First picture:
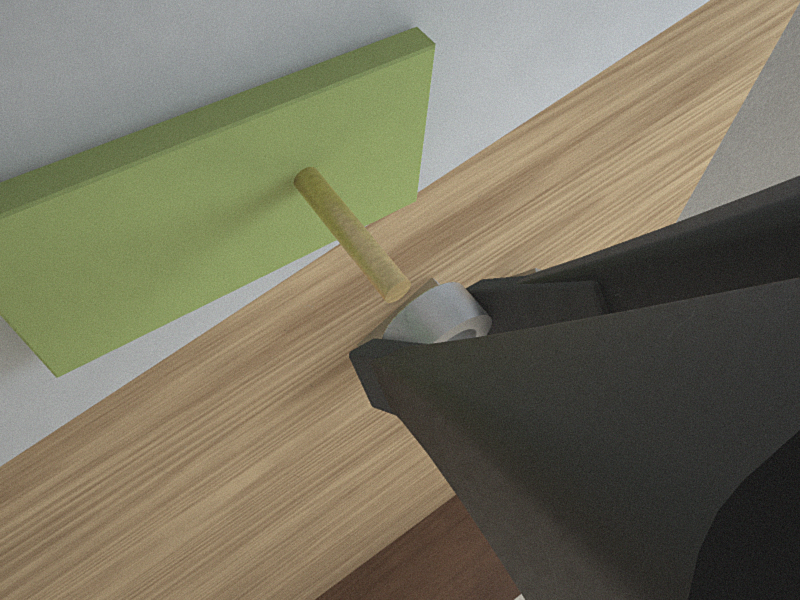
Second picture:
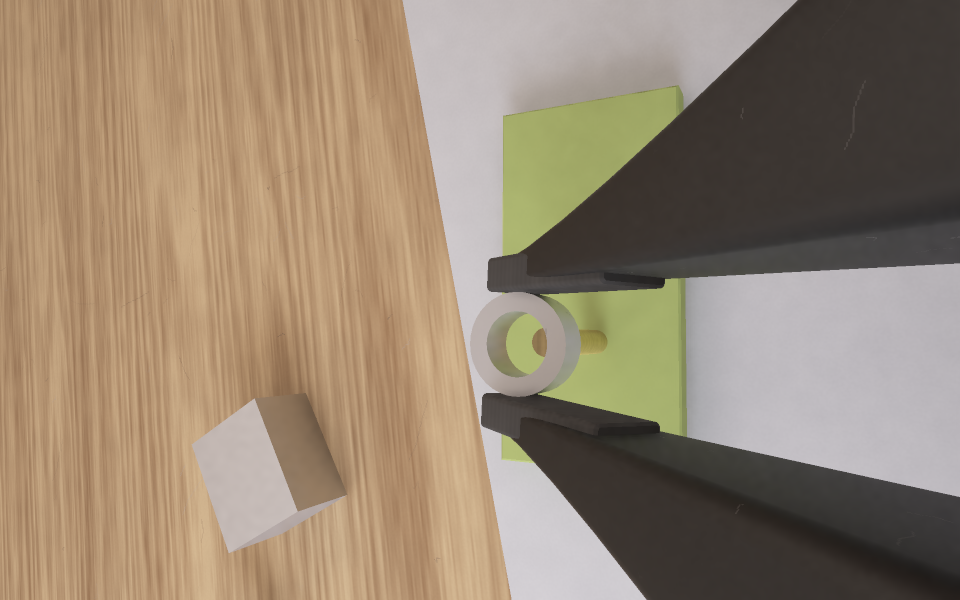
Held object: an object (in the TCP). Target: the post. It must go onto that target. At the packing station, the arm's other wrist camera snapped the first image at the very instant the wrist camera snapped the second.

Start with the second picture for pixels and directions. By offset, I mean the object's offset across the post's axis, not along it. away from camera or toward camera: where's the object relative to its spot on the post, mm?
toward camera, 0.7 mm
